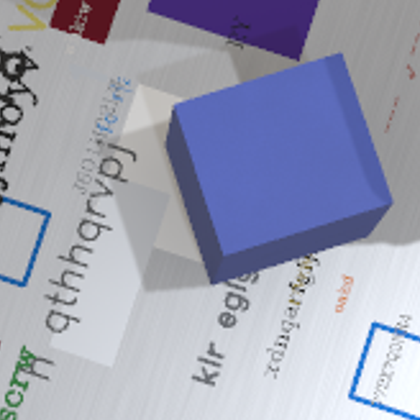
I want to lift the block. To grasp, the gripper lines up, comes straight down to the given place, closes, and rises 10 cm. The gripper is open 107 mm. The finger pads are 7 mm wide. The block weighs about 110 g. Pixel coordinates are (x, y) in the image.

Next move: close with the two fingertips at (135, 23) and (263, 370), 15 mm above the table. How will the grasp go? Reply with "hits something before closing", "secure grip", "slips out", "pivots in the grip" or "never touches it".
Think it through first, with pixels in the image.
Way in: clear.
The fingers overlap it by 40 mm from their tips.
Width at the pads: 43 mm
Once gripped, the pads press on it head-on.
Weight: about 110 g
Center of mass: (274, 172), 23 mm horizontally from the middle of where it's gripped
The pads can hold that.
Answer: secure grip
